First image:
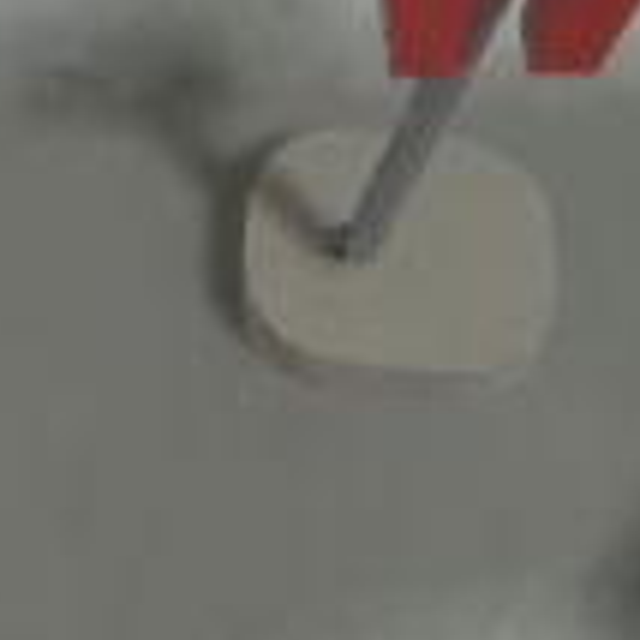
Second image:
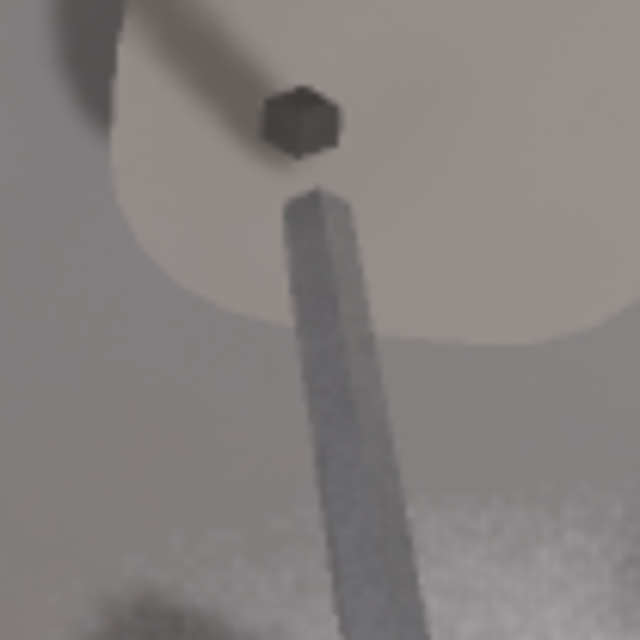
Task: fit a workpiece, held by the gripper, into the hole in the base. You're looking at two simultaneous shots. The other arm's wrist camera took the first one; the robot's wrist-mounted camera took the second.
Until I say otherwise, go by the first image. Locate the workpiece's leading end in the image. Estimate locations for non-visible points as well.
(358, 250)

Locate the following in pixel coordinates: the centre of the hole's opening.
(342, 241)

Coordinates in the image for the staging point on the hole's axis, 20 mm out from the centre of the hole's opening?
(361, 135)

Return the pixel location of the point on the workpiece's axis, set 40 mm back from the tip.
(471, 25)

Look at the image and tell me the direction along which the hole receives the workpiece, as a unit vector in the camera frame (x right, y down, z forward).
[0.04, 0.64, 0.77]

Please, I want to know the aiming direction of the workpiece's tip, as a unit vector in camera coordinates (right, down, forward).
[-0.11, 0.62, 0.78]

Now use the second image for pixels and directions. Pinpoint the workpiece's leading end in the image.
(315, 214)

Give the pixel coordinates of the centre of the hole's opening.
(300, 122)

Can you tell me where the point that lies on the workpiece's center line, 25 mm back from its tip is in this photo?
(369, 549)

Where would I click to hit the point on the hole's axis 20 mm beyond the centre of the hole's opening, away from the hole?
(277, 363)

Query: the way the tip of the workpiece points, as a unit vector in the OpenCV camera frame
[-0.15, -0.43, 0.89]

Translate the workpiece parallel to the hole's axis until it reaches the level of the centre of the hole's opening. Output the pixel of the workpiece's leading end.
(319, 173)

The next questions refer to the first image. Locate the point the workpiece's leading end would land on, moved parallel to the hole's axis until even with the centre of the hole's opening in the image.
(355, 269)

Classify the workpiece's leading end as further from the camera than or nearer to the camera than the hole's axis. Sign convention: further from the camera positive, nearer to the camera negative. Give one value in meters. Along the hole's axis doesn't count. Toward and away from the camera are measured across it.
-0.0029

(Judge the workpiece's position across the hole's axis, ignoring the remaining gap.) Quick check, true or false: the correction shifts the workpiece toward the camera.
False

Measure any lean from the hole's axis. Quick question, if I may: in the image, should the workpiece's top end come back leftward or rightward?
It should come back 8° leftward.

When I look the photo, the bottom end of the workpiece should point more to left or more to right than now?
right

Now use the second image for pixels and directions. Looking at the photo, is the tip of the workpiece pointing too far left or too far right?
It's pointing too far left.

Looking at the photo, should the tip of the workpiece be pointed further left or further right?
It should be pointed further right.

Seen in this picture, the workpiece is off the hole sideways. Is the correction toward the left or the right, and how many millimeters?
Toward the left, 1.2 mm

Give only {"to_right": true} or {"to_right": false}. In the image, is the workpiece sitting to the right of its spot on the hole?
{"to_right": true}
